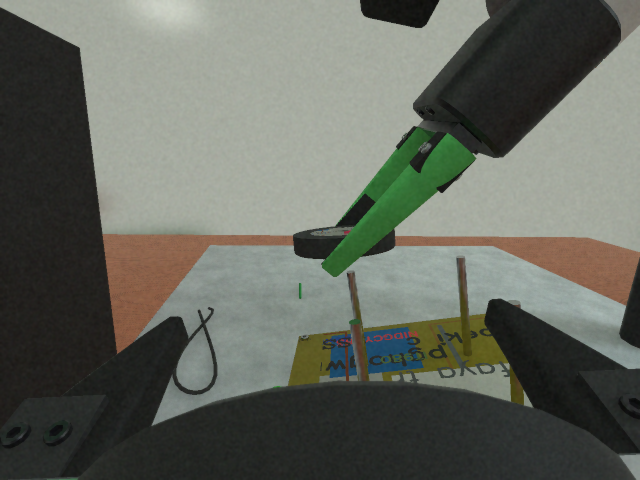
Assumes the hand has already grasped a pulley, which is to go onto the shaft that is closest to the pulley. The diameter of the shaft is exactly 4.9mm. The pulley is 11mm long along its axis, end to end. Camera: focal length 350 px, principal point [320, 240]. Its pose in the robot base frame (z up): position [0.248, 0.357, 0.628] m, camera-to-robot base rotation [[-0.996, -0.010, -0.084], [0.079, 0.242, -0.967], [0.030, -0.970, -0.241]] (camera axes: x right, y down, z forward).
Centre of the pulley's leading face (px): [344, 248]
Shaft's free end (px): [350, 271]
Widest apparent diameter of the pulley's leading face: 101 px
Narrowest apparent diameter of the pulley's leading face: 17 px
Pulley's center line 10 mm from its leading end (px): [343, 231]
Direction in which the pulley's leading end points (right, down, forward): [0.09, 0.99, 0.14]
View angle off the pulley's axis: 80°
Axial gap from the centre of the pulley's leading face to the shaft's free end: 14.8 mm
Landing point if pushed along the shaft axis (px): [348, 273]
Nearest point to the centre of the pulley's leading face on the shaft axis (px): [346, 247]

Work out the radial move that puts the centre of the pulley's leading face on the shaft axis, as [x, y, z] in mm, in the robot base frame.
[-1.6, -1.5, 0.3]

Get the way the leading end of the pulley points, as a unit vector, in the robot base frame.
[-0.11, 0.11, -0.99]

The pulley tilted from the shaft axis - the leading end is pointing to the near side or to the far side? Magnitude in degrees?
Near side, 5°

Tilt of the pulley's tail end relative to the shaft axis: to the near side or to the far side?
Far side

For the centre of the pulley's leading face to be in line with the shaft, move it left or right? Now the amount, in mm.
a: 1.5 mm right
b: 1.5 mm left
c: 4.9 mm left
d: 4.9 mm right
a

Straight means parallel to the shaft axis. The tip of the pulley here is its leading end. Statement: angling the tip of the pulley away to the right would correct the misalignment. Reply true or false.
true

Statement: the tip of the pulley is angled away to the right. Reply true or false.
false
